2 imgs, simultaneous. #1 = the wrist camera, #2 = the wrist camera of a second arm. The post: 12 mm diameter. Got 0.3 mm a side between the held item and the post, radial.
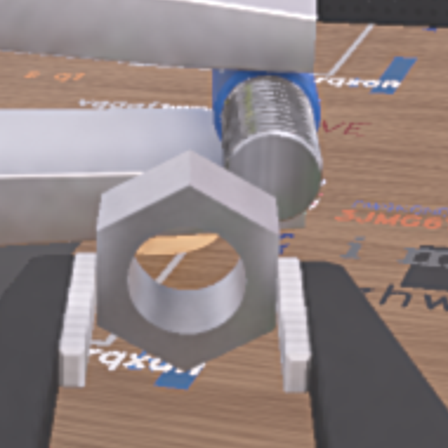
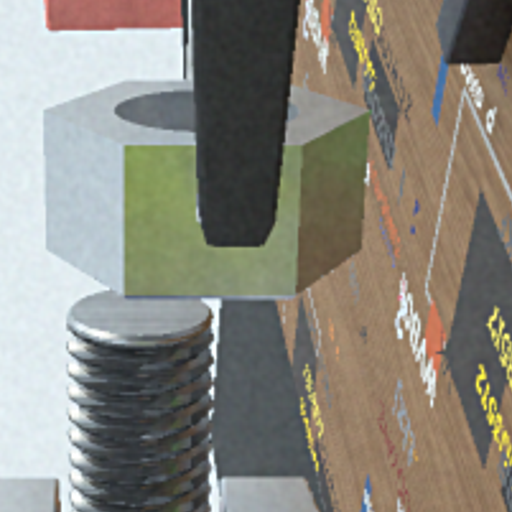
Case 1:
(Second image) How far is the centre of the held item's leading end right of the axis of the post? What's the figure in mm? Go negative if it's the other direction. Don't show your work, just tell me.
4.7

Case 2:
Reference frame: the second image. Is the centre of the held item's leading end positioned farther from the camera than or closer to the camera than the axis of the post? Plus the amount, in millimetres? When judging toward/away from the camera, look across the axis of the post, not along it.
Closer, 9.7 mm

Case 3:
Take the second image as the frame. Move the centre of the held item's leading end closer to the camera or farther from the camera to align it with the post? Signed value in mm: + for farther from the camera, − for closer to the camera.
9.7
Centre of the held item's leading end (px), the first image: [187, 240]
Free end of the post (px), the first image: [273, 178]
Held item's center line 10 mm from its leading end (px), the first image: [186, 280]
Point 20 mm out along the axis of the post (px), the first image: [281, 252]
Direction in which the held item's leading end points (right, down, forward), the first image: [0.01, -0.36, 0.93]
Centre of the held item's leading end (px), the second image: [203, 253]
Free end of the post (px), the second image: [140, 310]
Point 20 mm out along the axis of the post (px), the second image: [140, 53]
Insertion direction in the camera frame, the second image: [0.00, 0.91, 0.40]
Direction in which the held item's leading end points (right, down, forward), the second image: [0.00, 0.91, 0.40]
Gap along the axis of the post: 7.9 mm
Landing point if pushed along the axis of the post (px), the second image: [202, 357]
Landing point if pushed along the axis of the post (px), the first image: [188, 211]

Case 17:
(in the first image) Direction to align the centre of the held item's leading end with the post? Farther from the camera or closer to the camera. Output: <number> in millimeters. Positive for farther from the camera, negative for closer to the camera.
-3.8

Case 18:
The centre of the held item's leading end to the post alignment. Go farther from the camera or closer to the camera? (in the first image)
Closer
